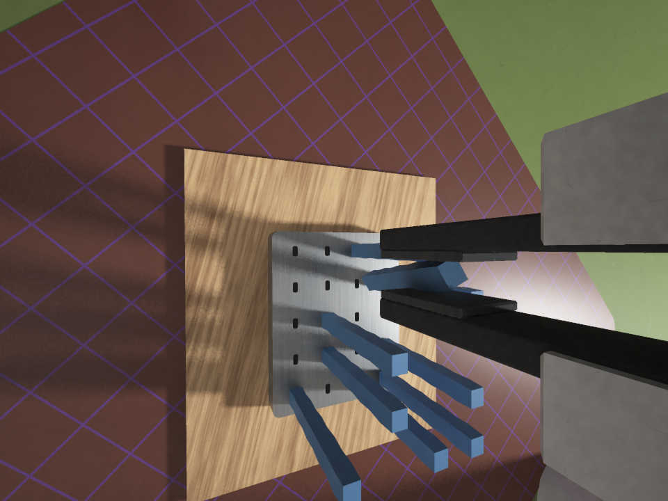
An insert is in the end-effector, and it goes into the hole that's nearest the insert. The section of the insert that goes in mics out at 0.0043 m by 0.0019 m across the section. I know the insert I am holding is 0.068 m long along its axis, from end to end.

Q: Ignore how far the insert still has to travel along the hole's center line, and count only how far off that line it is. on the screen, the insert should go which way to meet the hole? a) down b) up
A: a
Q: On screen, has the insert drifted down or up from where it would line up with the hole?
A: Up
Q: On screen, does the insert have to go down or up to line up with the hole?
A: Down
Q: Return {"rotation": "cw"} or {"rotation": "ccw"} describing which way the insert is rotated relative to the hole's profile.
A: {"rotation": "ccw"}
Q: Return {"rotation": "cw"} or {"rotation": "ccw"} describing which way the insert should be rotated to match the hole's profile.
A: {"rotation": "cw"}
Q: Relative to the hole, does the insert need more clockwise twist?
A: Yes.
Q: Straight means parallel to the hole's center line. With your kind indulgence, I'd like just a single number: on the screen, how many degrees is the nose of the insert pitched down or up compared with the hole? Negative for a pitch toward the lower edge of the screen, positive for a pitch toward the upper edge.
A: -5°
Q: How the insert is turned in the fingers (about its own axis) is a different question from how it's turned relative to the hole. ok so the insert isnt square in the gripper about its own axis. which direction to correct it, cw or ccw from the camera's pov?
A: cw
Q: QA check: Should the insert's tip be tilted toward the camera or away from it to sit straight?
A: The tip should be tilted 13° toward the camera.
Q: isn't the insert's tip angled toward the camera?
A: no
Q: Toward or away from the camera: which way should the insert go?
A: Away from the camera
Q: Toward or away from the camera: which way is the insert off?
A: Toward the camera
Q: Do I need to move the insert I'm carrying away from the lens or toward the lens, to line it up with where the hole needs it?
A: I need to move it away from the lens.
